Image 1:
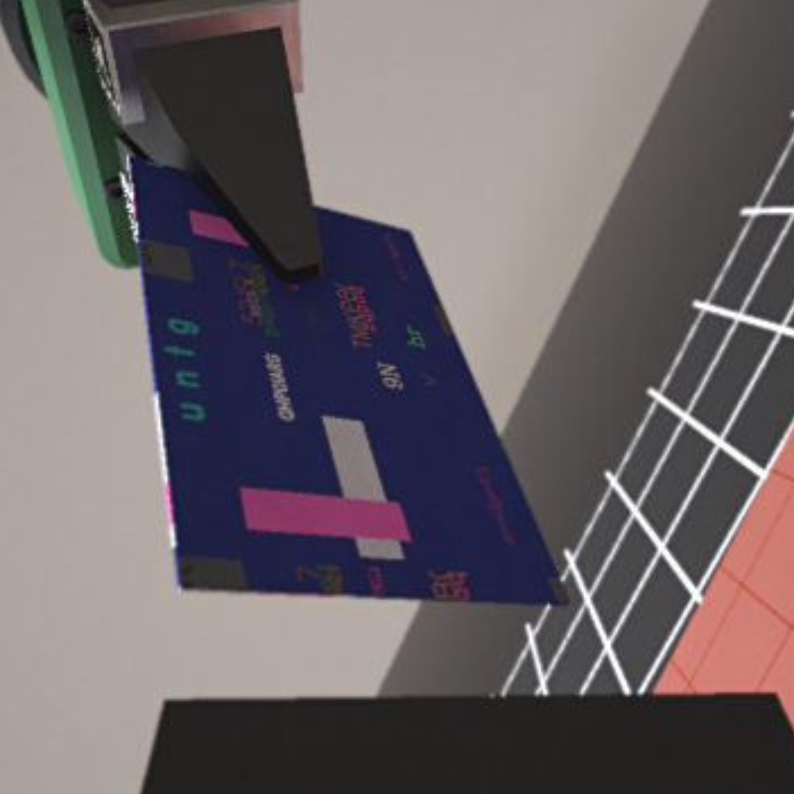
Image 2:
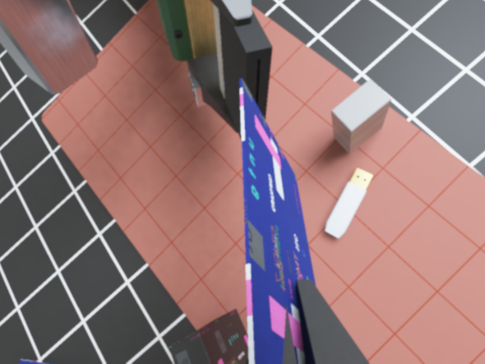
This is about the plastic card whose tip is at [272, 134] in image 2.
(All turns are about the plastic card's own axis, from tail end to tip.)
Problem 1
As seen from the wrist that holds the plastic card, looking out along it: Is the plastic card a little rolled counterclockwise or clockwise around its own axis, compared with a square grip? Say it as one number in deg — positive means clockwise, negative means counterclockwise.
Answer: -23

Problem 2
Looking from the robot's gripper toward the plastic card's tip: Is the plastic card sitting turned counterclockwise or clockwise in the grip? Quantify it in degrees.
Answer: 23 degrees counterclockwise

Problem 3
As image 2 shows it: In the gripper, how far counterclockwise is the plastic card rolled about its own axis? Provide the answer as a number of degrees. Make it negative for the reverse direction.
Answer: 23
